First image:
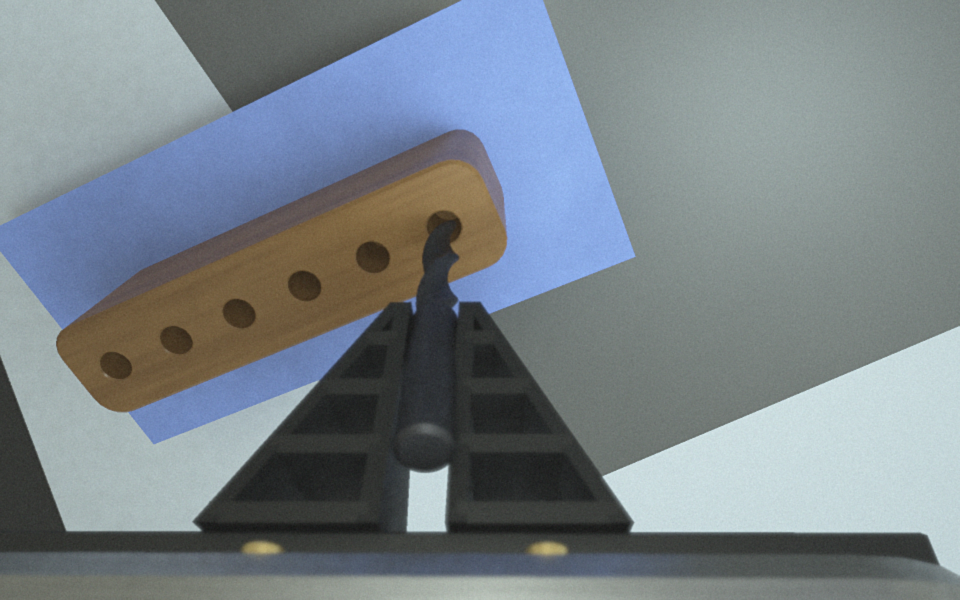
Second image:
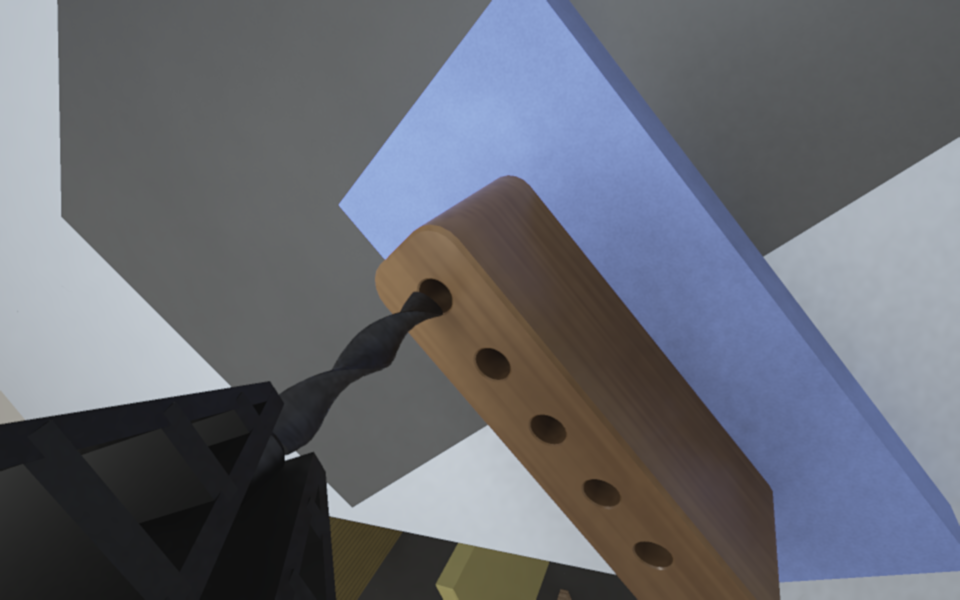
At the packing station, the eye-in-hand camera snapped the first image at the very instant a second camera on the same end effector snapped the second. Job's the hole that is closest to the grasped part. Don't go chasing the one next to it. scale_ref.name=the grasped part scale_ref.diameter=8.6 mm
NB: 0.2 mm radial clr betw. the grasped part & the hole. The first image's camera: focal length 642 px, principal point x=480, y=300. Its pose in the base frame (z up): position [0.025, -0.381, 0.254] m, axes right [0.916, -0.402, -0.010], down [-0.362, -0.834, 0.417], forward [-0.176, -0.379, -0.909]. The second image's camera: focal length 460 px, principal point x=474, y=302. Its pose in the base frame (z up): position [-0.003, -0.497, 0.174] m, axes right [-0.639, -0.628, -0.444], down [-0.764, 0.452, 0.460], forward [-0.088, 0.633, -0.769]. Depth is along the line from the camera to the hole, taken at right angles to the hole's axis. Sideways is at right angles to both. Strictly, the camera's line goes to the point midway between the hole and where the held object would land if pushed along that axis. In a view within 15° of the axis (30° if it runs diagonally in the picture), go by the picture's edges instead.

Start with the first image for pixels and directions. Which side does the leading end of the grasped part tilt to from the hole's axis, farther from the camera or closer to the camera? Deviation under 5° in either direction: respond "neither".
neither

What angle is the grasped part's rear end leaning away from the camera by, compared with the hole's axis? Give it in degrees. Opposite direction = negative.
2

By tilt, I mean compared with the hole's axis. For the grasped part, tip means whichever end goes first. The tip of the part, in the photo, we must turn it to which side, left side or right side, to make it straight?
right

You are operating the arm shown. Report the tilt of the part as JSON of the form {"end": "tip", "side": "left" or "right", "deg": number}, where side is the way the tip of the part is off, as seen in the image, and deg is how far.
{"end": "tip", "side": "left", "deg": 2}
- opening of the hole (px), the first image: x=443, y=227
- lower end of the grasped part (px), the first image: x=443, y=232
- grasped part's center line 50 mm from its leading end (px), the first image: x=434, y=329
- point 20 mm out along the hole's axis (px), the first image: x=438, y=255
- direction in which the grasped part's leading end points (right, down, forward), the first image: [-0.02, -0.45, 0.89]
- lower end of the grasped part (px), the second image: x=427, y=303
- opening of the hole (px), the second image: x=434, y=297
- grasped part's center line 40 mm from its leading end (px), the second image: x=297, y=415
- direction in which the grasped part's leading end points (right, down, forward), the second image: [0.42, -0.43, 0.80]
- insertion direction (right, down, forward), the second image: [0.44, -0.46, 0.77]
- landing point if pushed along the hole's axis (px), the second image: x=434, y=297
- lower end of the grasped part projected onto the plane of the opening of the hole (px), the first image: x=443, y=228
